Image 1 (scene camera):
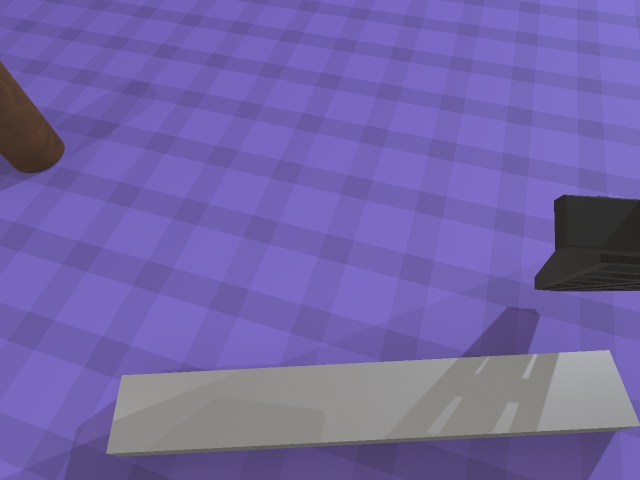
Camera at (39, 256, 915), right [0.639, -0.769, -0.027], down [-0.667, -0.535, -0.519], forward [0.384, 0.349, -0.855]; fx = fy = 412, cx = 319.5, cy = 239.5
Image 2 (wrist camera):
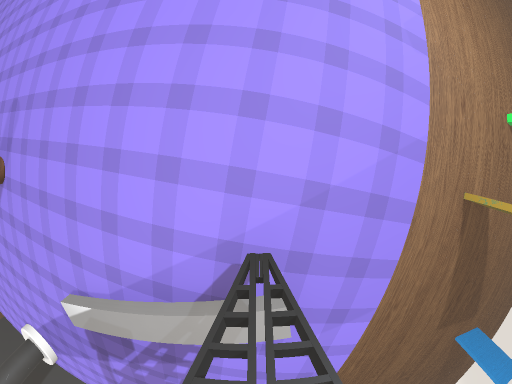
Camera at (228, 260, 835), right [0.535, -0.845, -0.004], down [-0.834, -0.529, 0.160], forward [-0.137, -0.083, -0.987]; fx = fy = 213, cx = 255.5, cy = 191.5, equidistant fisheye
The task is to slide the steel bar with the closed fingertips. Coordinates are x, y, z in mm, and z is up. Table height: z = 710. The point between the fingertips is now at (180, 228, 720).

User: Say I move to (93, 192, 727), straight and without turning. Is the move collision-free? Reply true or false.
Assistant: false

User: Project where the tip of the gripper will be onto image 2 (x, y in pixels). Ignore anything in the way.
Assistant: (236, 358)

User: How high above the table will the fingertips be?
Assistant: 17 mm
